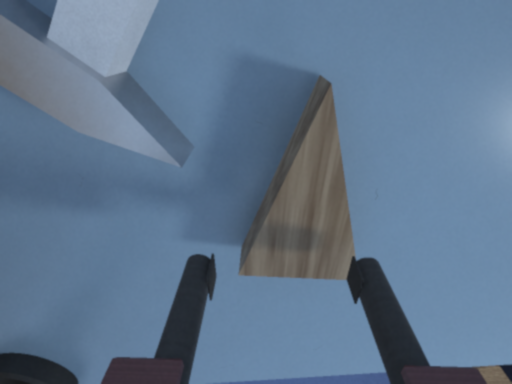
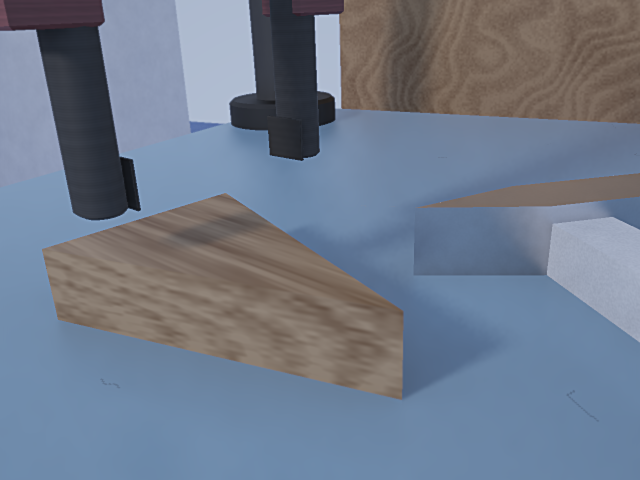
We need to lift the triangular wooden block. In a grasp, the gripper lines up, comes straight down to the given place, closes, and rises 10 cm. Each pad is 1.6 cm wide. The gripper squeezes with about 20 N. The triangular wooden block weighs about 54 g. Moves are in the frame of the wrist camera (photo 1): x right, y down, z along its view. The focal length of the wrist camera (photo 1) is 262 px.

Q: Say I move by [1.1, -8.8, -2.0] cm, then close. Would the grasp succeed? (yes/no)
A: yes

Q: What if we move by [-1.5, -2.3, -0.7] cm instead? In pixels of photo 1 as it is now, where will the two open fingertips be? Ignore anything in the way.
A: [181, 219] and [322, 221]

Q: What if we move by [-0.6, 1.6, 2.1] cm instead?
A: [210, 282] and [324, 284]

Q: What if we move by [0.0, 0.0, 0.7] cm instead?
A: [217, 261] and [344, 263]

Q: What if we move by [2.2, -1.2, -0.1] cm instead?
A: [260, 241] and [395, 243]
